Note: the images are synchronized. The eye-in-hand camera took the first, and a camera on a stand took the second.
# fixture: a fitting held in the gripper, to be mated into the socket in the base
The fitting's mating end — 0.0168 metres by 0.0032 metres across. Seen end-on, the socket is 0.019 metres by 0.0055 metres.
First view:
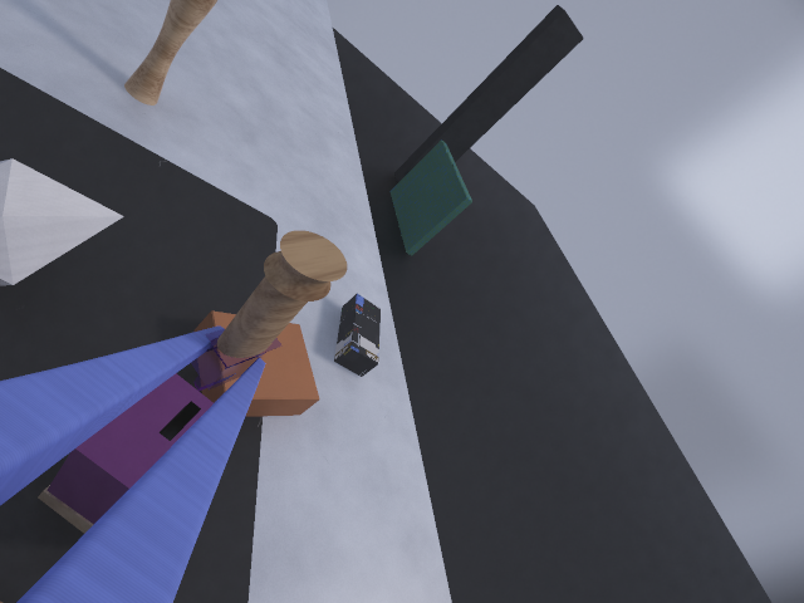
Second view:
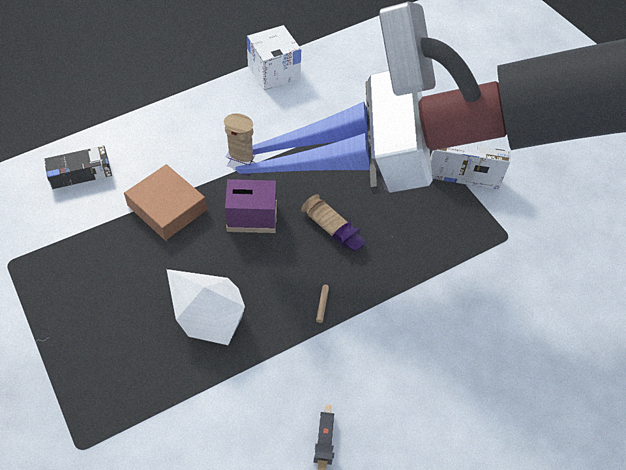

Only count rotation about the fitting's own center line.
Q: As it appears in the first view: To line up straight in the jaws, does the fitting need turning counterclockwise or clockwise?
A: counterclockwise
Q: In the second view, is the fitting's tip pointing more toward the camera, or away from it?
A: away
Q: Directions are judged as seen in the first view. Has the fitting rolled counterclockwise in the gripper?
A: no
